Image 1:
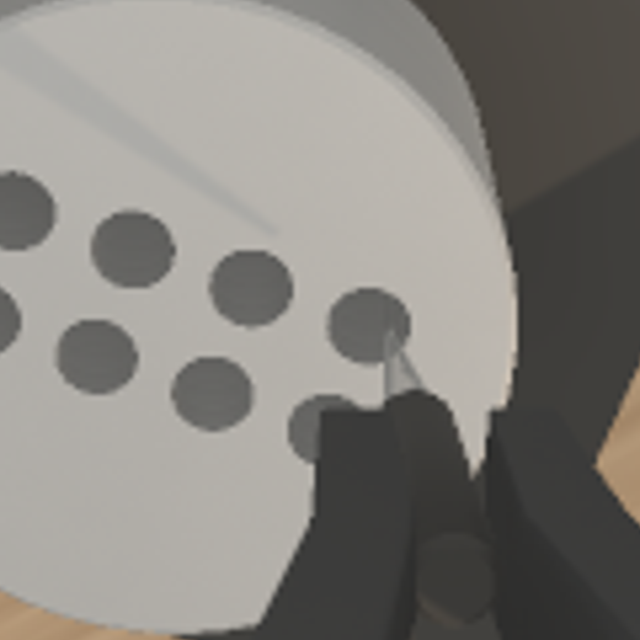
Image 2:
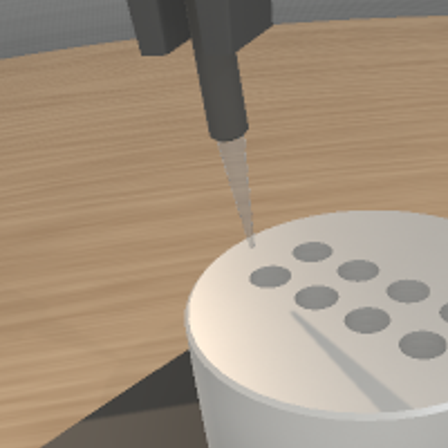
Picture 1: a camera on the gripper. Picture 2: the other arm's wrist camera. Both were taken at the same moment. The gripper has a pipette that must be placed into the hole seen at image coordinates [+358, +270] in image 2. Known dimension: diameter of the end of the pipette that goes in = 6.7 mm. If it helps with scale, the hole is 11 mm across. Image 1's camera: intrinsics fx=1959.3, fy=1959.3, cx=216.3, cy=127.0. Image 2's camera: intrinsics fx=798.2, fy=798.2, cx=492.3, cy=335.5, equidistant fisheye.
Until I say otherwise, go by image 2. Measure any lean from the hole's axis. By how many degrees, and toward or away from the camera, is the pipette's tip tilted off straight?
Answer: 4.1 degrees, away from the camera.

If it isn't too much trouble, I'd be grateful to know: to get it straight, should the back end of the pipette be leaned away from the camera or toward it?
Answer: Away

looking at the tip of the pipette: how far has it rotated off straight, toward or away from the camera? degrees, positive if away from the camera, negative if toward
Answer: +4.1°

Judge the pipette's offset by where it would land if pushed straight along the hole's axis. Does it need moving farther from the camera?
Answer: Yes.

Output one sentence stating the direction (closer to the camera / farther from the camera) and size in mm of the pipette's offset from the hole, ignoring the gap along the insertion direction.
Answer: The pipette is 2.7 mm closer to the camera.

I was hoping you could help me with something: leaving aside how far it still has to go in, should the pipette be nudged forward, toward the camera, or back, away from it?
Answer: back

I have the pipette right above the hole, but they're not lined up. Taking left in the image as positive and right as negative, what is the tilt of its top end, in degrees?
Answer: 5.6°

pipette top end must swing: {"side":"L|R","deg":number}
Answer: {"side":"R","deg":5.6}

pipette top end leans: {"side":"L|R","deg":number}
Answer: {"side":"L","deg":5.6}

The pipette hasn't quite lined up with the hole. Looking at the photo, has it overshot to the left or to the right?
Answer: It has overshot to the left.

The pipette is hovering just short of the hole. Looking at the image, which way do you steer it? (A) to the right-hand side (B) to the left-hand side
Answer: A
